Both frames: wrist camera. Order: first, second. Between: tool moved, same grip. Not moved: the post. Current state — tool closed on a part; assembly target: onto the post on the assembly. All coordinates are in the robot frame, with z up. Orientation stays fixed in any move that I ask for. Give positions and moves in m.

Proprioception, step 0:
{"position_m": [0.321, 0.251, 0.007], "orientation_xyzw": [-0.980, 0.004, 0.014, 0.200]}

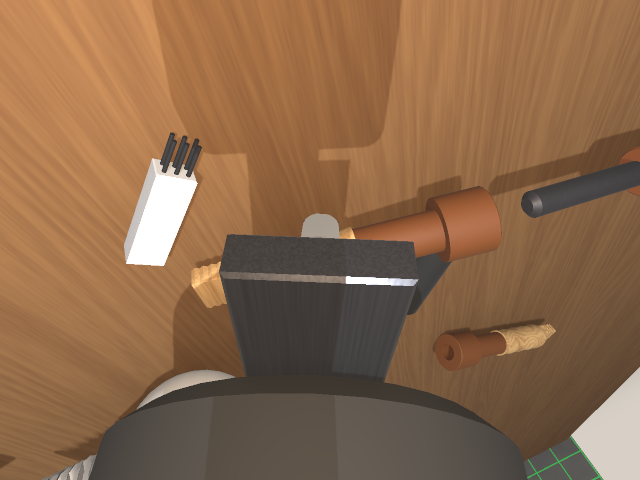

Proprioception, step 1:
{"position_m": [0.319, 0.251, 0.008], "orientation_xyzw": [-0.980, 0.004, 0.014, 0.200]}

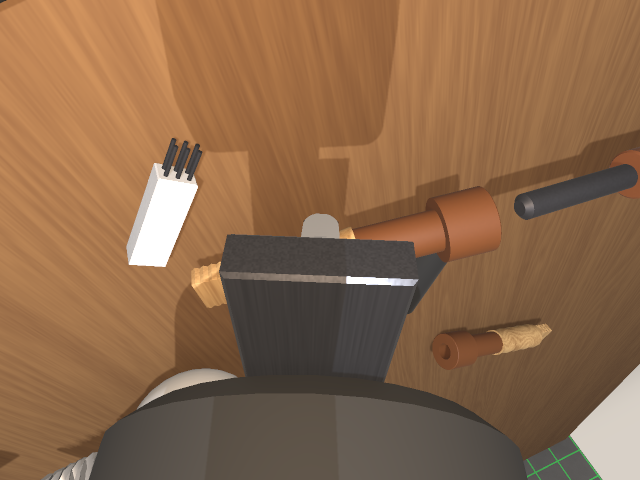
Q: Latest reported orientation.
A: [-0.980, 0.004, 0.014, 0.200]
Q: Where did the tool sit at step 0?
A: [0.321, 0.251, 0.007]
